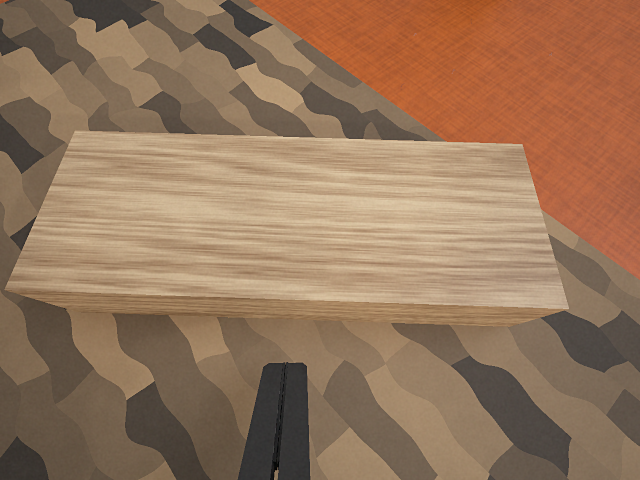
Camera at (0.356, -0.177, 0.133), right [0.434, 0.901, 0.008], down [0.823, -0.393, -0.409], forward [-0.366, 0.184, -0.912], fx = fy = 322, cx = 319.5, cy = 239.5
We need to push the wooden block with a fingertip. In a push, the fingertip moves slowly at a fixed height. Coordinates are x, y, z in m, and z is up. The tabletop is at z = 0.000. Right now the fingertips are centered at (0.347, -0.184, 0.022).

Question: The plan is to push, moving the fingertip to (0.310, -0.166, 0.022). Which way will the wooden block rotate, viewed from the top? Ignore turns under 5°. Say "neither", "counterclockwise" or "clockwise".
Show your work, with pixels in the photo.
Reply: The push goes from (285, 366) to (290, 248).
In the photo, it goes mostly up.
The center of mass is at (295, 229). Projected to the push's height, it's at (294, 223).
The push's line passes through the center of mass.
Pushing up, through the center of mass, slides it with almost no turn.
Answer: neither

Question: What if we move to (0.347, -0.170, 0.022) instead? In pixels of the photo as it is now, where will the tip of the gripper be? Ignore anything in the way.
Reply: (324, 346)
